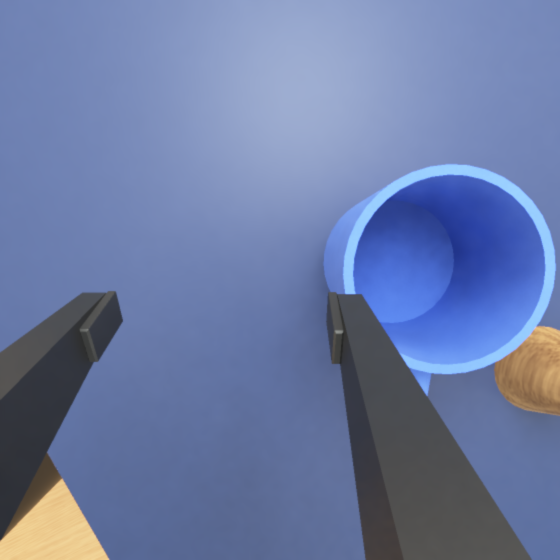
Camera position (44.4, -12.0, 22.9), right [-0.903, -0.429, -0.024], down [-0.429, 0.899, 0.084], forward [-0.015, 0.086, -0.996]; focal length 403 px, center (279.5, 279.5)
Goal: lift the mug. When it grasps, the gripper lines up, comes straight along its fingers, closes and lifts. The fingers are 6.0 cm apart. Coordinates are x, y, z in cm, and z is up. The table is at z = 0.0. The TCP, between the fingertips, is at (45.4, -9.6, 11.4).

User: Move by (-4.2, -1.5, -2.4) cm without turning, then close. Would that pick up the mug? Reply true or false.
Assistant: false
